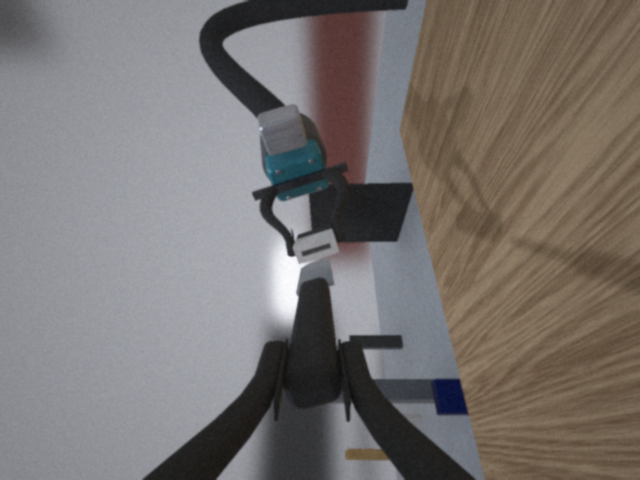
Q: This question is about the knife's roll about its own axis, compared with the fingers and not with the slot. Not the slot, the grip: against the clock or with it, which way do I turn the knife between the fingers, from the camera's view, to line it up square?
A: with
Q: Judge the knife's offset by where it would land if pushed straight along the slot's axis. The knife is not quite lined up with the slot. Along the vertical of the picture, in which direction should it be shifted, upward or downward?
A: Upward
